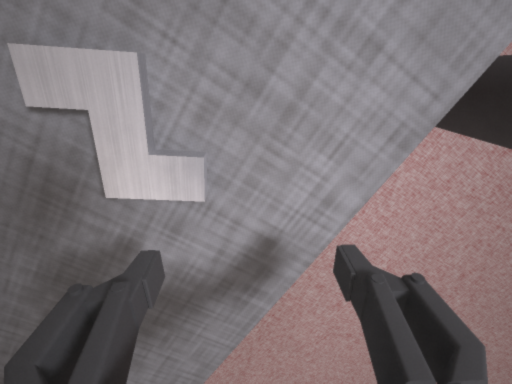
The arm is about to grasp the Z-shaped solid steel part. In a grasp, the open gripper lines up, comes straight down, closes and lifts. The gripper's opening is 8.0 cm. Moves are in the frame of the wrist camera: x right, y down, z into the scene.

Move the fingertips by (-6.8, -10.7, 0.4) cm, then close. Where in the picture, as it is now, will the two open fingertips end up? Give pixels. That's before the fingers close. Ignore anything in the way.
(22, 37) and (191, 36)

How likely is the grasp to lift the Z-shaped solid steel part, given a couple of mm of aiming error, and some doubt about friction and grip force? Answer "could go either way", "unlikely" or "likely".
unlikely
